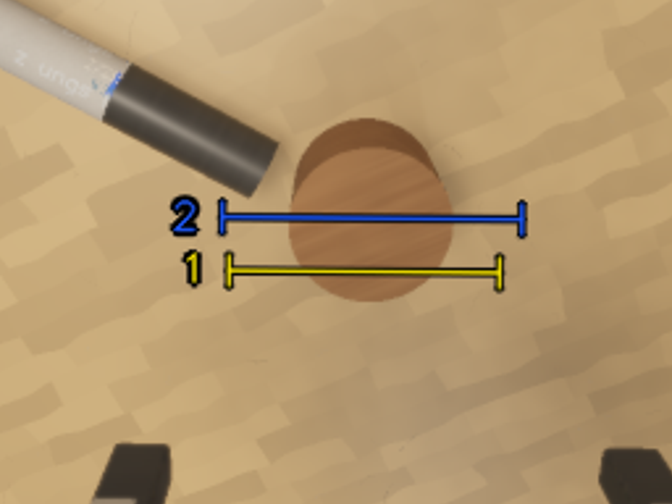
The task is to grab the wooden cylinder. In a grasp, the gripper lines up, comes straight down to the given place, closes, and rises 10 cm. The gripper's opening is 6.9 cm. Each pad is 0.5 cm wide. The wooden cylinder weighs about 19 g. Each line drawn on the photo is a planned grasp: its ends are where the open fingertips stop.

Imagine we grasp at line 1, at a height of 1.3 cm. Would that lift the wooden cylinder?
No.
